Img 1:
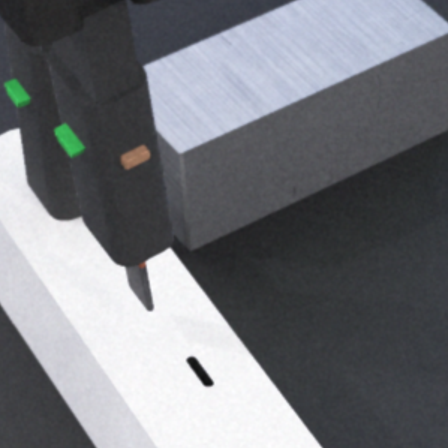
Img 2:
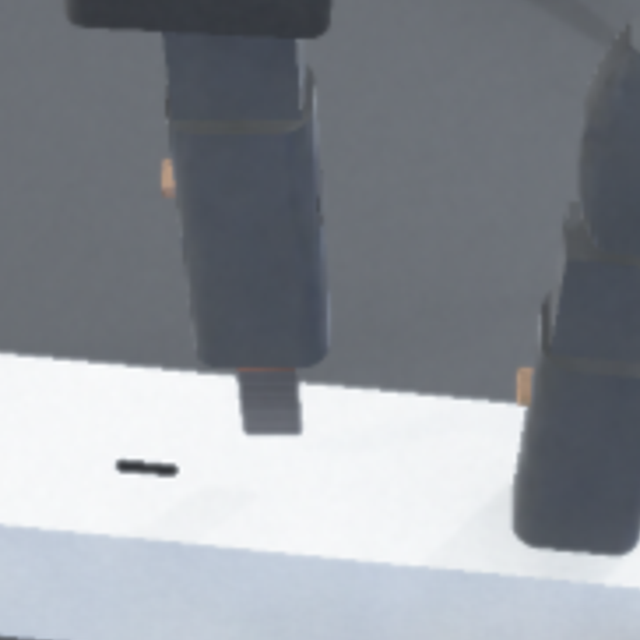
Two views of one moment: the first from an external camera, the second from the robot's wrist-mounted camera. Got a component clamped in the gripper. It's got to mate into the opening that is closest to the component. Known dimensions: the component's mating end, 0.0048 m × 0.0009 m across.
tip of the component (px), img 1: (141, 297)
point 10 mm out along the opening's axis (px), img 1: (194, 305)
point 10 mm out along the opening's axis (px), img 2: (144, 397)
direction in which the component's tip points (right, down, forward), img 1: [0.04, 0.60, 0.80]
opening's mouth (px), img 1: (199, 371)
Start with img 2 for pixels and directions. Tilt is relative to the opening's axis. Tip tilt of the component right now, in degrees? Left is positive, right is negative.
-5°
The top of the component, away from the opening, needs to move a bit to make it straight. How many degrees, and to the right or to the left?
5° to the right
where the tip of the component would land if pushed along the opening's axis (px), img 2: (272, 458)
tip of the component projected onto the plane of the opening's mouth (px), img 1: (144, 322)
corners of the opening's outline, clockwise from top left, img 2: (115, 457), (180, 464), (178, 478), (112, 472)
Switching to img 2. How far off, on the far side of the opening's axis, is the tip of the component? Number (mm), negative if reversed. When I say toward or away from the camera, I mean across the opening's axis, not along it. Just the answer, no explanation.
0.7
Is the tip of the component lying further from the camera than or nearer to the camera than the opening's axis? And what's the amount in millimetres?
further, 0.7 mm
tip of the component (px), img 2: (273, 431)
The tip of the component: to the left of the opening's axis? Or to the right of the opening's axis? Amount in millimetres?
right, 9.7 mm
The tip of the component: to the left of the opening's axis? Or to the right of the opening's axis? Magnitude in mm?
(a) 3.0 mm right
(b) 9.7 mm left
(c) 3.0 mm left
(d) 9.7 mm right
d
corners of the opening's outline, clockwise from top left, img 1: (183, 358), (194, 354), (216, 384), (205, 389)
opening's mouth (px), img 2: (146, 468)
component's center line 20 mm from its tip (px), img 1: (118, 176)
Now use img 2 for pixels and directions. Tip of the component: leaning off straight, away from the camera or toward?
Toward
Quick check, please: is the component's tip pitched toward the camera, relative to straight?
Yes
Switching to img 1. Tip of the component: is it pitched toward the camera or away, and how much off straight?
Away, 7°
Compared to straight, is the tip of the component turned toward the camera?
No
